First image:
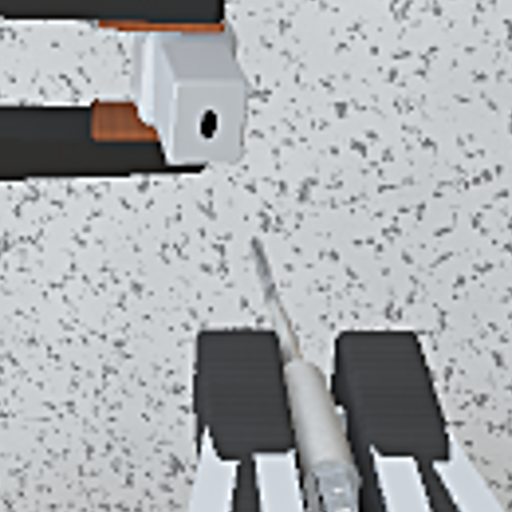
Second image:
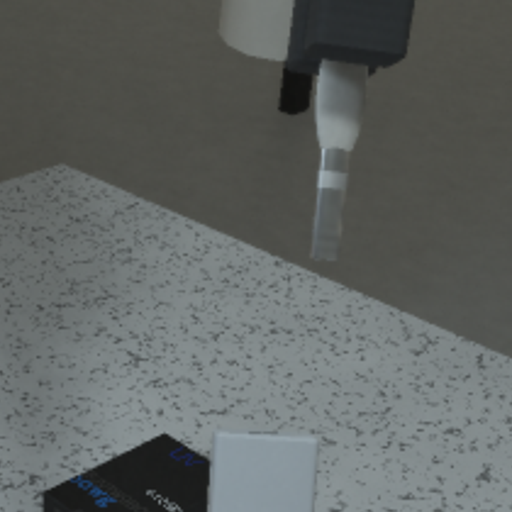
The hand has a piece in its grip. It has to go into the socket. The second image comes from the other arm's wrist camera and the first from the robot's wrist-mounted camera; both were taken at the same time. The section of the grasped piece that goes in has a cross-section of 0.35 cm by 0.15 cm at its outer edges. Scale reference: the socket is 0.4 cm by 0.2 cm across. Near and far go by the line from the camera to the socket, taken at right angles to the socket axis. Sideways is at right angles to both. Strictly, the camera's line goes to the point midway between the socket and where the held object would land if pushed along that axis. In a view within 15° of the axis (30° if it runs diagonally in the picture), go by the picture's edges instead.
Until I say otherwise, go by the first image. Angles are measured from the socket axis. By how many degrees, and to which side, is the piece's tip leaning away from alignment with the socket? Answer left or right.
3.1 degrees, right
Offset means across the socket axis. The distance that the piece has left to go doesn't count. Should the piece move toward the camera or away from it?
toward
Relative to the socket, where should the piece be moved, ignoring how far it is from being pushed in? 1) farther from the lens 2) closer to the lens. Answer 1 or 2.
2
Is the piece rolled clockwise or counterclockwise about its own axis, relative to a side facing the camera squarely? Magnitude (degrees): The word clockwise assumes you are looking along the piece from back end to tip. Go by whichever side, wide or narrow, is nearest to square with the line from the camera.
Unclear from this view: somewhere between 14.0° clockwise and 24.0° counterclockwise. A closer look or another angle would help.
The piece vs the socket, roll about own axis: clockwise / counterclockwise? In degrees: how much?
Hard to tell from this view: probably between 6.0° clockwise and 27.0° counterclockwise. I'd look again from closer, or from another side.
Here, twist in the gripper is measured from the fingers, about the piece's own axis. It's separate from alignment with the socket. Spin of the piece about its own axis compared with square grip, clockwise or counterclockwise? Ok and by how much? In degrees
Can't tell exactly from this view: somewhere between 4.0° counterclockwise and 37.0° counterclockwise. A closer look or another angle would help.
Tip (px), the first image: x=256, y=248
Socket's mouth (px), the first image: x=208, y=124
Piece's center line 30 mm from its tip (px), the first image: x=315, y=435
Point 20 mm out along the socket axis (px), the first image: x=244, y=207
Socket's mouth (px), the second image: x=264, y=432
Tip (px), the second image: x=324, y=259
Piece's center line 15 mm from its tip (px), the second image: x=339, y=119
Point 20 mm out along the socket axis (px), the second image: x=277, y=252
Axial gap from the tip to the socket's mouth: 19.8 mm
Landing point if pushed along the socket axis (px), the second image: x=310, y=434
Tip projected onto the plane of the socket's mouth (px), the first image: x=220, y=163
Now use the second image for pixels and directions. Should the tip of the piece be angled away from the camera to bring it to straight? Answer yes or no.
no
